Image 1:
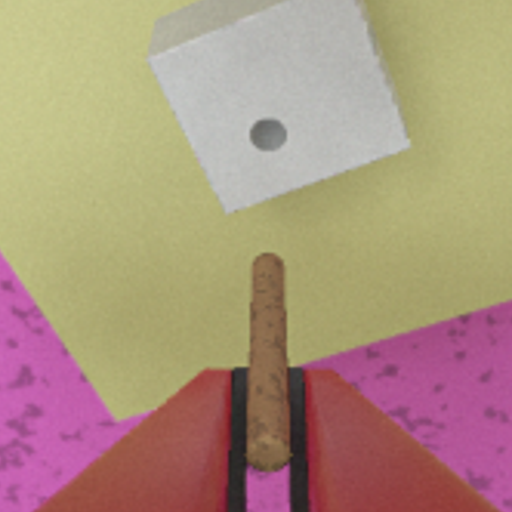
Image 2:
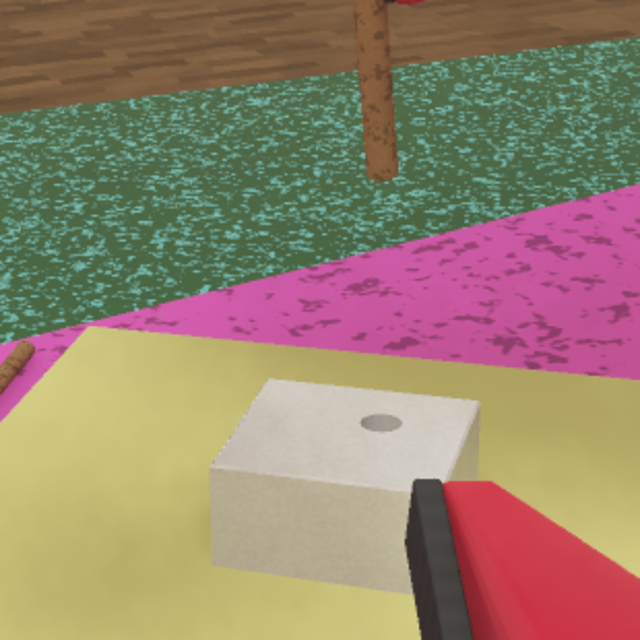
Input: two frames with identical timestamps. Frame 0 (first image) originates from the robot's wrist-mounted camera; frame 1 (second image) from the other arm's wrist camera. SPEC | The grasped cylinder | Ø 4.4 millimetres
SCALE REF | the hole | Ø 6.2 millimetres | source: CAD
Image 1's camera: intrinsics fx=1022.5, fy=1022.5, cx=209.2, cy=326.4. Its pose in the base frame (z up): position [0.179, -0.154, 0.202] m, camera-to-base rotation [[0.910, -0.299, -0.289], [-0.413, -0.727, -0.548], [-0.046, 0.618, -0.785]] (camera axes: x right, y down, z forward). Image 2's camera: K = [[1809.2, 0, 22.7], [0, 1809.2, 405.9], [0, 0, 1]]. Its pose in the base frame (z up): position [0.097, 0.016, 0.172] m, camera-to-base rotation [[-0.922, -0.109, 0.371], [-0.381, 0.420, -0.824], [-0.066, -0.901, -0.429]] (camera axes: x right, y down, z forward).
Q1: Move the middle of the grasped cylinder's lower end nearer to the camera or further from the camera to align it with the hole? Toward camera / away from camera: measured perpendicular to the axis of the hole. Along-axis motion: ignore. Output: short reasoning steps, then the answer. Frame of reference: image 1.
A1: Image 1: tip at x=268, y=265, hole at x=268, y=135
Image 2: tip at x=382, y=176, hole at x=381, y=422
Let g be the gap along the axis, d the offset away from image 1's camera, and s the offset to the right in image 1
s ≈ 0.0 mm
In image 1 it looks 17.3 mm out along the axis: 0.46 g + 0.89 d = 17.3
In image 2 it looks 34.6 mm out along the axis: 0.9 g + 0.36 d + 0.25 s = 34.6
Solving: g = 38.7 mm, d = -0.5 mm
Answer: Further
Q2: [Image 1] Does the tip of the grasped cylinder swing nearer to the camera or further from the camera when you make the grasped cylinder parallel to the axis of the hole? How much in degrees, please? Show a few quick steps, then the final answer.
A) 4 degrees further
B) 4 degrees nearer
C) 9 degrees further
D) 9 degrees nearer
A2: If it were straight, the grasped cylinder would be seen about 35° from end-on
It's seen about 26° from end-on
Its back end leans 35 - 26 = 9° nearer to the camera, so its tip points further from the camera
Answer: D
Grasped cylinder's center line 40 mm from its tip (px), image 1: x=268, y=441
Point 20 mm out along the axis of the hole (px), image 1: x=268, y=198
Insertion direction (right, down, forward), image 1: [0.05, -0.62, 0.78]
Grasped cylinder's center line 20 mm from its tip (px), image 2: x=372, y=42
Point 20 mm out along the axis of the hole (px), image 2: x=383, y=299
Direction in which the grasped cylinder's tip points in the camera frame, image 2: [0.17, 0.84, 0.51]
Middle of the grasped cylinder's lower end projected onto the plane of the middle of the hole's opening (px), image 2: x=377, y=424
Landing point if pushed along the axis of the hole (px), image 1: x=268, y=130
